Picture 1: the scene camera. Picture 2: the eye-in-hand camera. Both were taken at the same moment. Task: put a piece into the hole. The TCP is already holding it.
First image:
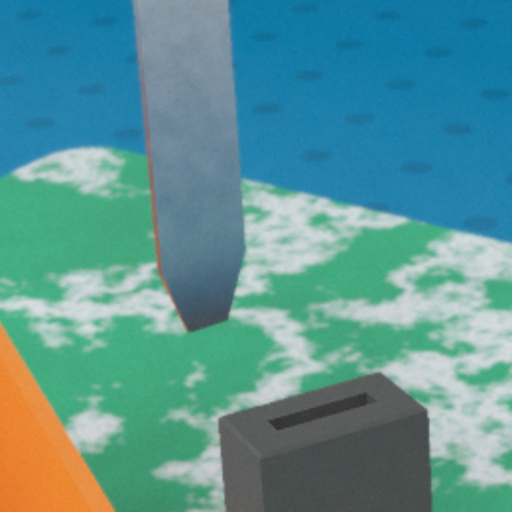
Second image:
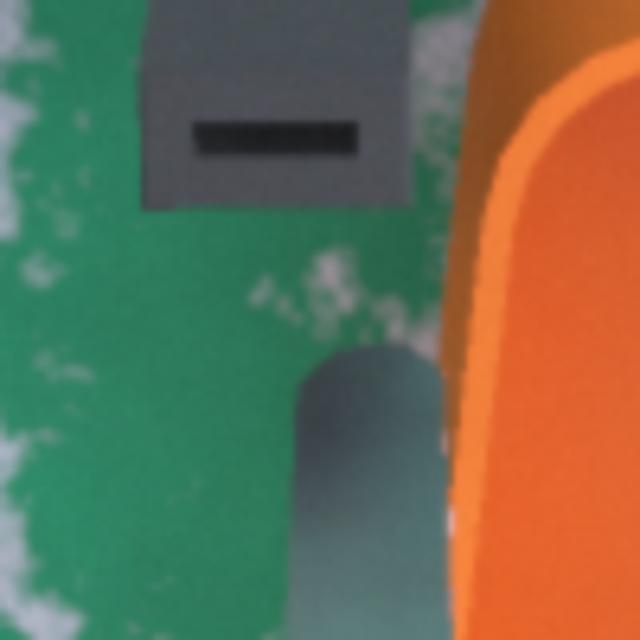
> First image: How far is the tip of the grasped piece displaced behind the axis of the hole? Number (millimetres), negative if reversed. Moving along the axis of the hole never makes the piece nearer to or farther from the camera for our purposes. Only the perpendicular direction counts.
+9

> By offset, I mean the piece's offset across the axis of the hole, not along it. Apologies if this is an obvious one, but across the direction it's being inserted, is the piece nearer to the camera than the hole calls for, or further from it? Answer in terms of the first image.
further

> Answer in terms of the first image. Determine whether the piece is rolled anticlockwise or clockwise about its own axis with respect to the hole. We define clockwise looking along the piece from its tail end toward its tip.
anticlockwise

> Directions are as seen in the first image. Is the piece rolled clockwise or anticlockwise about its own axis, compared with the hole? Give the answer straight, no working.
anticlockwise

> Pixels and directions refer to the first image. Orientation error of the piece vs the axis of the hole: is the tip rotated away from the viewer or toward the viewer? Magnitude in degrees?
0°

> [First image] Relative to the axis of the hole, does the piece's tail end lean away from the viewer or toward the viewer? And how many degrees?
0°

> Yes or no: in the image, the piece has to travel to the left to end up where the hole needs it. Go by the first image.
No

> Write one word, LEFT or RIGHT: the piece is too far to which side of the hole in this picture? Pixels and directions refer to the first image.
LEFT
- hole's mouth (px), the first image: (322, 411)
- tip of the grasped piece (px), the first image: (207, 325)
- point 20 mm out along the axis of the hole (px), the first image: (312, 241)
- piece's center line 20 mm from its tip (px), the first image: (193, 158)
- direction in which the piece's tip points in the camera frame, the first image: [0.07, 0.92, 0.39]
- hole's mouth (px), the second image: (275, 140)
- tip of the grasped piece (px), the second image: (370, 348)
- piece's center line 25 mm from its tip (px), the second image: (370, 471)
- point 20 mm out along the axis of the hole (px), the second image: (270, 224)
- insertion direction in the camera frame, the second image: [0.01, -0.54, 0.84]
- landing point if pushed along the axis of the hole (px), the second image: (370, 319)
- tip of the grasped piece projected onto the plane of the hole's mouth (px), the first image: (211, 378)
